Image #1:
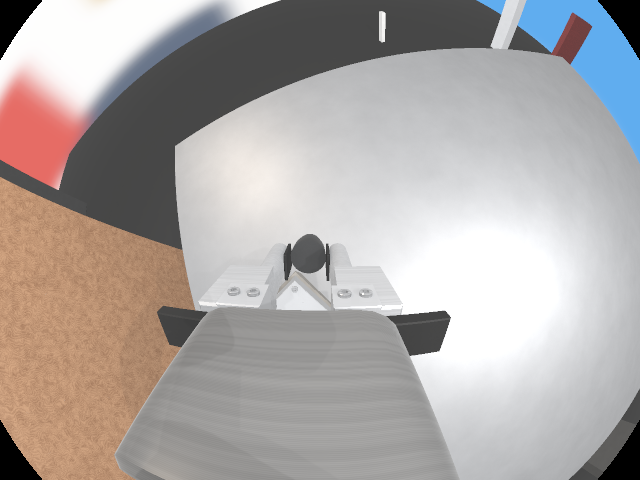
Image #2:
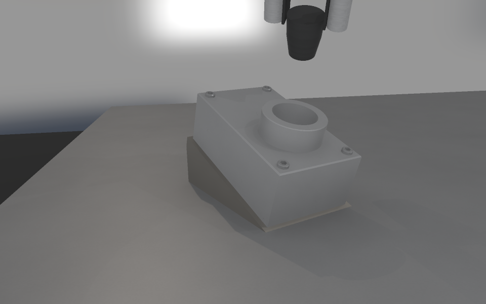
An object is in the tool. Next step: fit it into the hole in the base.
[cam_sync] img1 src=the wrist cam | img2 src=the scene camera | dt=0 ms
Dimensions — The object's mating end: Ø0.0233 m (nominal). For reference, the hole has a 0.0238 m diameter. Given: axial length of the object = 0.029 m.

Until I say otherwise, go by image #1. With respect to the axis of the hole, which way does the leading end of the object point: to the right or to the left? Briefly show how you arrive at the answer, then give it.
Leading end at (310, 244)
20 mm back along its center line: (308, 253)
If it were straight, that would be at (311, 245)
The difference has a component of 2.2 px to the left
At about 1.38 px/mm, that's 2.2 / 1.38 = 1.6 mm
Its rear end leans asin(1.6 / 20) = 5° that way, so its leading end points to the right
Answer: Right
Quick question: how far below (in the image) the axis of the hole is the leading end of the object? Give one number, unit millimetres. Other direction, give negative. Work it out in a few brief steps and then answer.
Leading end at (310, 244), hole at (323, 345)
Gap along the axis ≈ 3.4 mm
Pushed straight in, it lands at (309, 244)
Its miss has a component of 102.1 px toward the top of the picture
Scale that way ≈ 1.14 px/mm
Offset = 102.1 / 1.14 = 89.6 mm
Answer: -89.6
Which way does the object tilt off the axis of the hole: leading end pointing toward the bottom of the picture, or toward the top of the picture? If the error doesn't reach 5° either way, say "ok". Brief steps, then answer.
Leading end at (310, 244)
20 mm back along its center line: (308, 253)
If it were straight, that would be at (311, 245)
The difference has a component of 7.9 px toward the bottom of the picture
At about 1.38 px/mm, that's 7.9 / 1.38 = 5.7 mm
Its rear end leans asin(5.7 / 20) = 17° that way, so its leading end points toward the top of the picture
Answer: Up
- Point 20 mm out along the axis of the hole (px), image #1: (325, 355)
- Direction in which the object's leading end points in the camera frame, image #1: [0.00, -0.28, 0.96]
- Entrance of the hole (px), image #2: (295, 113)
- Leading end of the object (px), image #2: (301, 53)
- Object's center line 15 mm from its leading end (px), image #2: (304, 33)
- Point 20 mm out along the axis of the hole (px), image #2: (303, 76)
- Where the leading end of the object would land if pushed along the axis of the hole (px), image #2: (300, 57)
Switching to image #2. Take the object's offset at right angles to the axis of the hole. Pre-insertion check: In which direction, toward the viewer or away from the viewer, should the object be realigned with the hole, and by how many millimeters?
Toward the viewer, 90.2 mm
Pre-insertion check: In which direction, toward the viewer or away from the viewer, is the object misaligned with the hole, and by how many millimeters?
Away from the viewer, 90.2 mm
